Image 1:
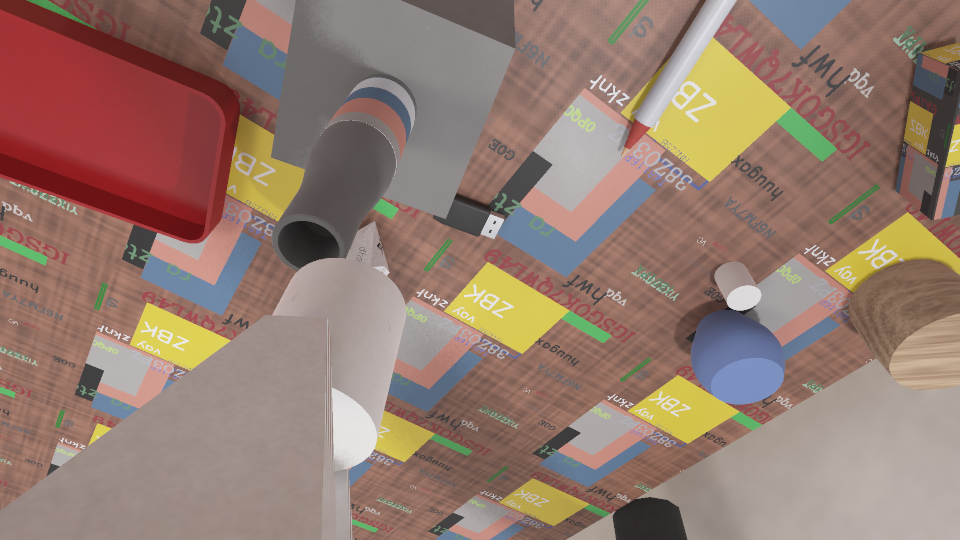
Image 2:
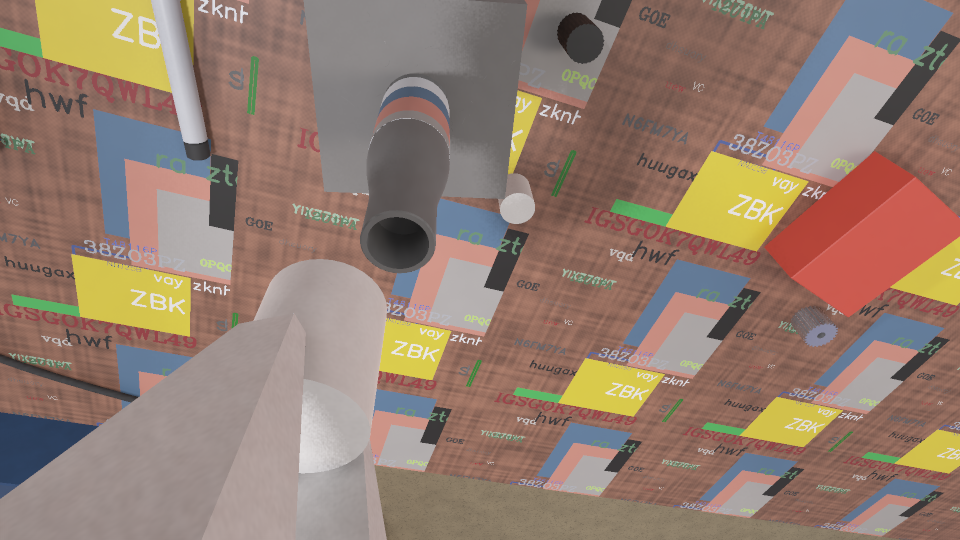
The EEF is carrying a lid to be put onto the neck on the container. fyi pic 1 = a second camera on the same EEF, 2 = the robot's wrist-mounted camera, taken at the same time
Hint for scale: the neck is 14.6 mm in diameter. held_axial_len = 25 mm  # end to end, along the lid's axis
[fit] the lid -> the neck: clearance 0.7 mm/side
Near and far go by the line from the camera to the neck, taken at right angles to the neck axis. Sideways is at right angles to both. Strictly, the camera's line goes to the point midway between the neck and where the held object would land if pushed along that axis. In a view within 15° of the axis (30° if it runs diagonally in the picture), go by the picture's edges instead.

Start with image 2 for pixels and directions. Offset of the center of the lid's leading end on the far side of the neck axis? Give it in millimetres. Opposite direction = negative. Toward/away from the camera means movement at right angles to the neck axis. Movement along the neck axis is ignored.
+5.3

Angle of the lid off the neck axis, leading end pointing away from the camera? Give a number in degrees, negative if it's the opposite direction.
0

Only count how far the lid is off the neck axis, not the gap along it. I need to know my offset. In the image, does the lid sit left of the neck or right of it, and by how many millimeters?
Left of it, 10.0 mm

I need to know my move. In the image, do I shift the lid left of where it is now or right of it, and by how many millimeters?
Right of it, 10.0 mm

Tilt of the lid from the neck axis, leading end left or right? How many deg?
0 degrees

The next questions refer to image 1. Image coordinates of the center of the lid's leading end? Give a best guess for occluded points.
(347,304)

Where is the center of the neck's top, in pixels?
(308,247)

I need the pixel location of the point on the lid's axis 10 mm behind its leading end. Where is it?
(331,346)

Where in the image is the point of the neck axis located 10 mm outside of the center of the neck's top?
(291,278)

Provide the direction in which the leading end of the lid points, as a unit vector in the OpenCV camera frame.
[0.05, -0.59, 0.80]

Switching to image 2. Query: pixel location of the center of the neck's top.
(398,243)

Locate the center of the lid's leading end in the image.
(327,306)

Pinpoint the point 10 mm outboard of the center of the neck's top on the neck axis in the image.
(393,274)

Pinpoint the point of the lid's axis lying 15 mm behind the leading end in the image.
(309,371)

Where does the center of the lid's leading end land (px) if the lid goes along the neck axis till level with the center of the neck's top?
(341,255)

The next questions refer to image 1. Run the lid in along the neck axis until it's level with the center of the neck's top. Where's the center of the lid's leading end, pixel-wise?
(367,253)

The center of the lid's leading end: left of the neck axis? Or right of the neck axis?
Right

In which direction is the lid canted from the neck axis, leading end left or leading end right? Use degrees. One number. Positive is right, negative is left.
0
